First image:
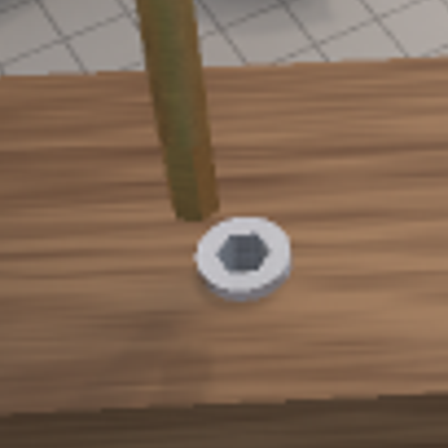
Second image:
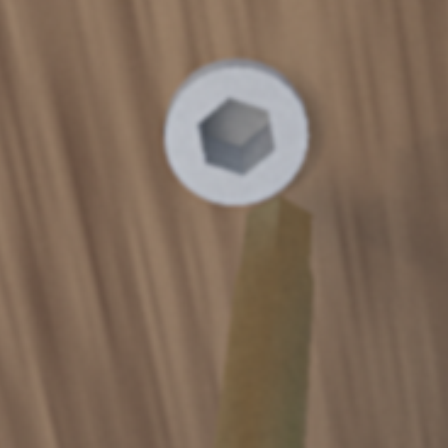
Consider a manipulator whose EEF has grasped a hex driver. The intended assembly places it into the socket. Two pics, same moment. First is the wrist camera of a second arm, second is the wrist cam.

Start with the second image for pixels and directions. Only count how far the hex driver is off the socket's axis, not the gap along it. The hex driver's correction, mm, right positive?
-2 mm

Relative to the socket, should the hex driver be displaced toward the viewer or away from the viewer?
Toward the viewer

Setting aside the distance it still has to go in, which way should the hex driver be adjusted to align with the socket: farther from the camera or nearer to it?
Nearer

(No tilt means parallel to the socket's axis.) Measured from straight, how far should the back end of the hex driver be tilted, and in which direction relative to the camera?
2.4°, away from the camera

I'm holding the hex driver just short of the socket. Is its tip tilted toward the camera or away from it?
Away from the camera.

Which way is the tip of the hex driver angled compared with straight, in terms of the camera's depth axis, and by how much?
Away from the camera, 2.4°

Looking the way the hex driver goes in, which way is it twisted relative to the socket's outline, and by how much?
Clockwise, 10.7°

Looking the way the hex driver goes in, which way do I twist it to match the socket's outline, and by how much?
Counterclockwise, 10.7°

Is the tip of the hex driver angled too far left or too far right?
Too far right

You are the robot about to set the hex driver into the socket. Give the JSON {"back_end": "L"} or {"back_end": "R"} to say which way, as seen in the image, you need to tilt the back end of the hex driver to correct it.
{"back_end": "R"}
